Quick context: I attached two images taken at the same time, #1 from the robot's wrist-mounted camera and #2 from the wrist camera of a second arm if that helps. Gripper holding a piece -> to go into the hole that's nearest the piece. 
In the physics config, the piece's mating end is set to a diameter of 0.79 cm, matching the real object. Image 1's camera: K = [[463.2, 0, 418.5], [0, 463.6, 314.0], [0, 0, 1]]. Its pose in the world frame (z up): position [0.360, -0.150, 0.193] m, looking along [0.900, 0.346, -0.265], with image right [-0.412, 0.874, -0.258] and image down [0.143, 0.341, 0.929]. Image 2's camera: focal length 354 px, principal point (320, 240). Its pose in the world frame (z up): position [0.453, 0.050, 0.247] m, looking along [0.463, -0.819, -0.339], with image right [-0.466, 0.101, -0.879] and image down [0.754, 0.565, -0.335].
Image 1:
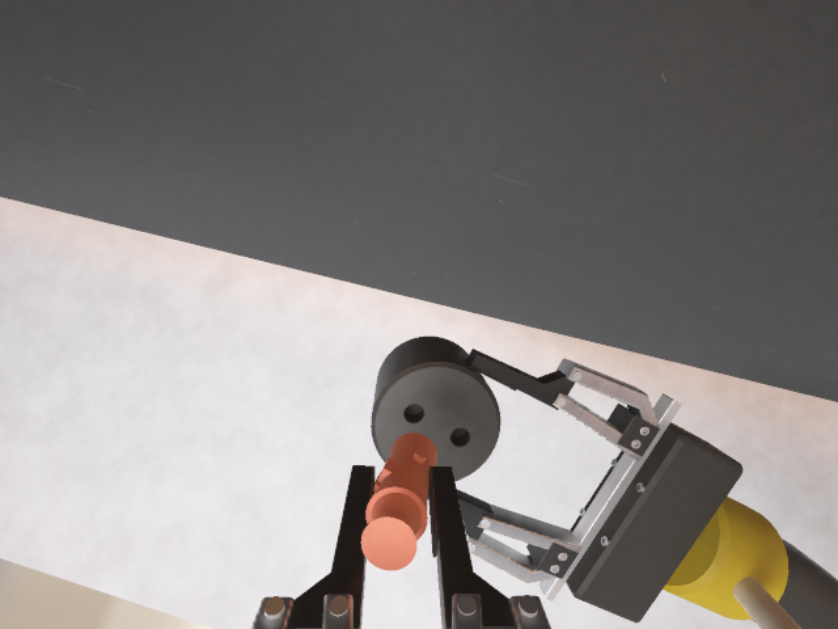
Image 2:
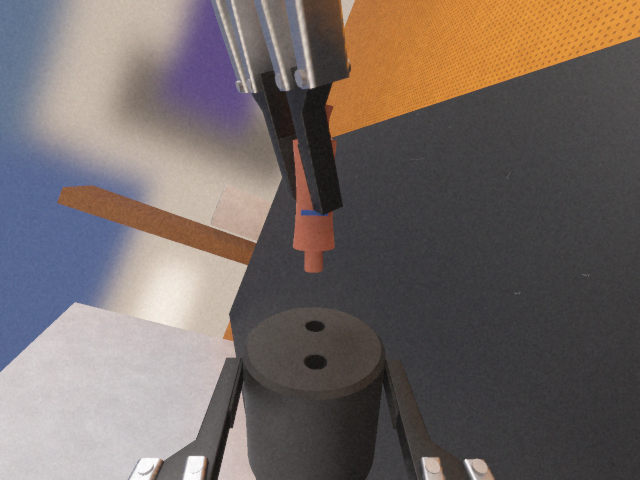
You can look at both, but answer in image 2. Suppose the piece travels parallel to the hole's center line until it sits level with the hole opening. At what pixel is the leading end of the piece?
(311, 326)
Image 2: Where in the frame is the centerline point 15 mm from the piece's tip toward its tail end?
(313, 236)
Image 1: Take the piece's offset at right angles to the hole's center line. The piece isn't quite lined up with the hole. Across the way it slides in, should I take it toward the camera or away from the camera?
toward
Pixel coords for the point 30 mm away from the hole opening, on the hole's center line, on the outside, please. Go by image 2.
(317, 266)
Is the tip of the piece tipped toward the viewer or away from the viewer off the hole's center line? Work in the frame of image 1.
Away
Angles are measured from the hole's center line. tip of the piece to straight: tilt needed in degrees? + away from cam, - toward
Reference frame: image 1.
-4°
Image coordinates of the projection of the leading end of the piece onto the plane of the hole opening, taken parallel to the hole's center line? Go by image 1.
(414, 417)
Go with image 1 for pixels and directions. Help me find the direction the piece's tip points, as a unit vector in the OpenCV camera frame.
[0.10, -0.10, 0.99]
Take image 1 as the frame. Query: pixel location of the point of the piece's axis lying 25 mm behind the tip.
(409, 472)
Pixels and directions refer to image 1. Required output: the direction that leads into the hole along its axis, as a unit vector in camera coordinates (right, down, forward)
[-0.05, -0.16, 0.99]
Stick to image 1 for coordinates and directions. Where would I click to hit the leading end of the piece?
(417, 445)
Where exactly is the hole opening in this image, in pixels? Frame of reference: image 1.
(414, 413)
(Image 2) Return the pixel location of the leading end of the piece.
(313, 270)
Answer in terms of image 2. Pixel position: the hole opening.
(315, 325)
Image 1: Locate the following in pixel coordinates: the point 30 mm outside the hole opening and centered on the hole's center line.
(416, 442)
